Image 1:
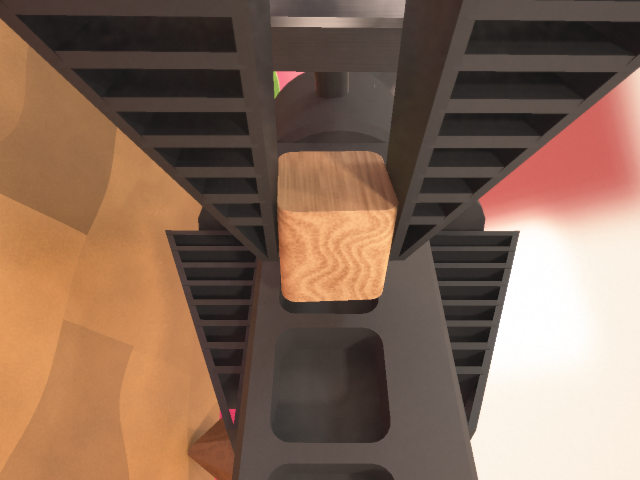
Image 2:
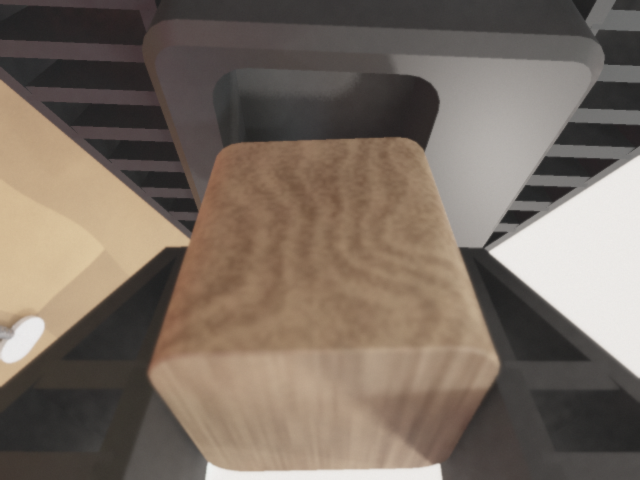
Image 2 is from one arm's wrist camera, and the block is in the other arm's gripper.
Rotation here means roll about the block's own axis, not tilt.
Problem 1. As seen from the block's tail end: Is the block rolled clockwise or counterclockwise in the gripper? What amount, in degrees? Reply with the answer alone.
2 deg counterclockwise
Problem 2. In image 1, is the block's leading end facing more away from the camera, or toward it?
away
